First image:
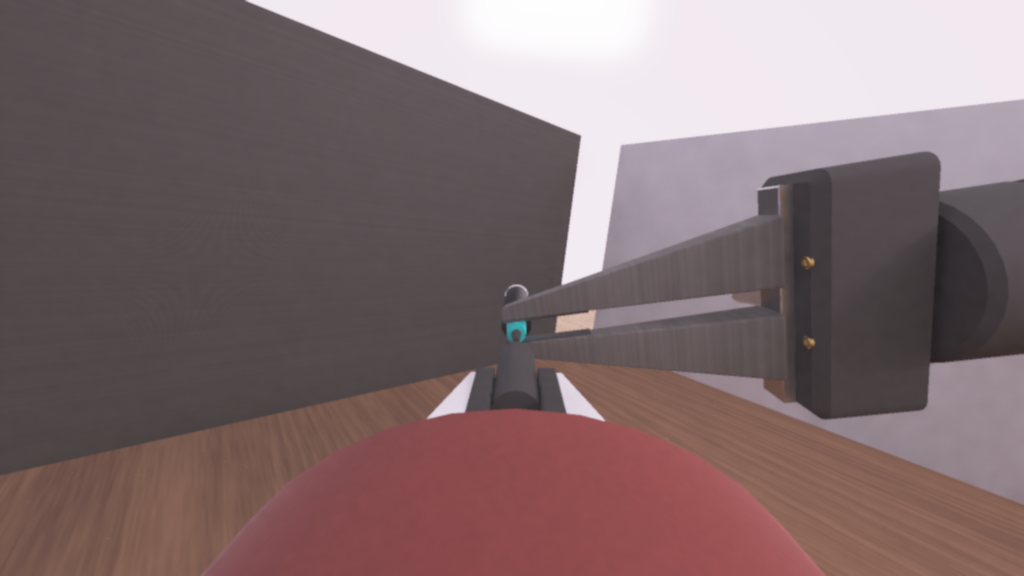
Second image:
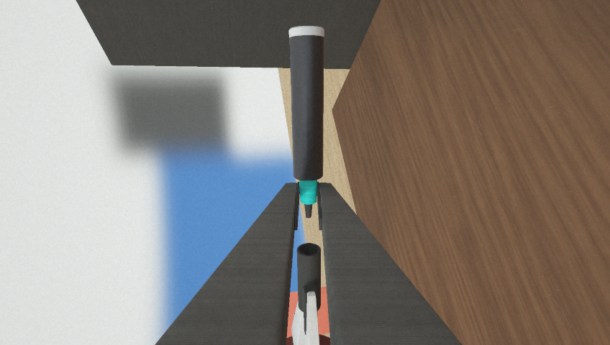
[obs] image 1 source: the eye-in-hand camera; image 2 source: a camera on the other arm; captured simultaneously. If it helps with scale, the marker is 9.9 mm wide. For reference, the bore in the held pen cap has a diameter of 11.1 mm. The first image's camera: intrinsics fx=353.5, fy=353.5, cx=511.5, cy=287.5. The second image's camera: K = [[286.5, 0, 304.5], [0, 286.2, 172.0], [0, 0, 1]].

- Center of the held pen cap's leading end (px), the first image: (516, 358)
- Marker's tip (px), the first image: (516, 340)
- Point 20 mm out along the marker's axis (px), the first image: (516, 358)
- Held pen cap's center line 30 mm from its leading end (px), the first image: (515, 396)
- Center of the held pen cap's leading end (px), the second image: (308, 249)
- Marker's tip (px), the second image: (308, 216)
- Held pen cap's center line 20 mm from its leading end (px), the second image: (309, 278)
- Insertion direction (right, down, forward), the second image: [-0.01, -0.95, -0.31]
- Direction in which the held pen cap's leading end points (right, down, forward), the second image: [-0.01, -0.95, -0.31]
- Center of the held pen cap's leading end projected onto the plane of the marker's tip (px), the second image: (308, 216)
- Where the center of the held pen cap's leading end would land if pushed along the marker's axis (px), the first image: (516, 340)
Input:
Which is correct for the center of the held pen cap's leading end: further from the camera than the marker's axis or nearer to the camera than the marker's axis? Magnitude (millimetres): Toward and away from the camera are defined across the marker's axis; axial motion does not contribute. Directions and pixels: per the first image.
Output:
0.0 mm
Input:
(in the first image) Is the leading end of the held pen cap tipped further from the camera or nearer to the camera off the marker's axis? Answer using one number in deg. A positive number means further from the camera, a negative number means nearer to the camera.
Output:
0
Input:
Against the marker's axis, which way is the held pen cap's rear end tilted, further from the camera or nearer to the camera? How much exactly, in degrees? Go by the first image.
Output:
0 deg
